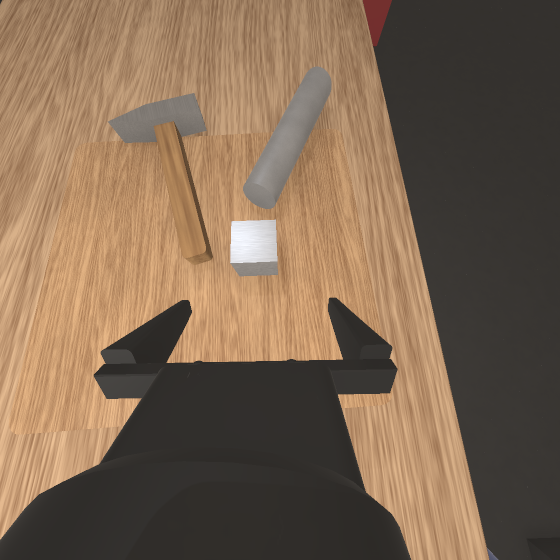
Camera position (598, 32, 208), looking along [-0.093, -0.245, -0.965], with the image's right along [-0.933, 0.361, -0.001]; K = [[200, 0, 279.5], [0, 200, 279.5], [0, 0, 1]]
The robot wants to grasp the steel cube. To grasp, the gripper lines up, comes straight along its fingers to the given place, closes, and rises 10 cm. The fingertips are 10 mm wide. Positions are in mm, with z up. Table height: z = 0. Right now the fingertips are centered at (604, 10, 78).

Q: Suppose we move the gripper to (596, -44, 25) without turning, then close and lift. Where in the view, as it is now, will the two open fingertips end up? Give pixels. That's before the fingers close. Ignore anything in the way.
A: (208, 259) and (300, 257)

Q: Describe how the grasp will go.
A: It's held firmly, and lifts cleanly.

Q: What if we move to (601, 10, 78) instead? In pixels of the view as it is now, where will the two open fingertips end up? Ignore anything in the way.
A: (196, 304) and (333, 302)

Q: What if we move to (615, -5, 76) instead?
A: (170, 291) and (302, 289)

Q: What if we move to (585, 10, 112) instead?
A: (198, 283) and (378, 280)

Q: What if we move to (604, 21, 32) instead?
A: (217, 325) and (321, 323)
